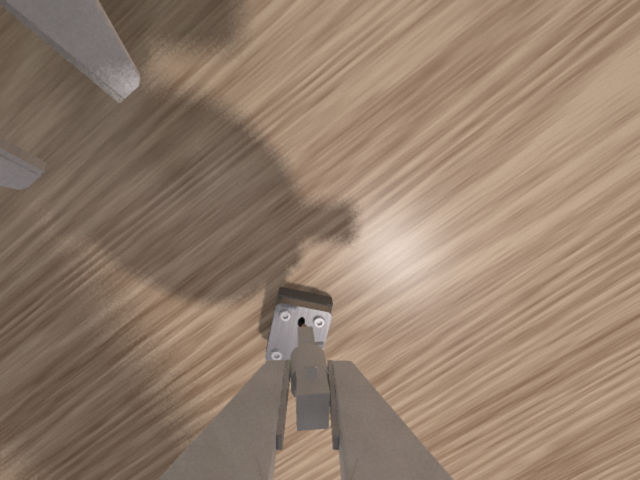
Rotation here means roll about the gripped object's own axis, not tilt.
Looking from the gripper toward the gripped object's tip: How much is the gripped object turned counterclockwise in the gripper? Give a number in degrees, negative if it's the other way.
0
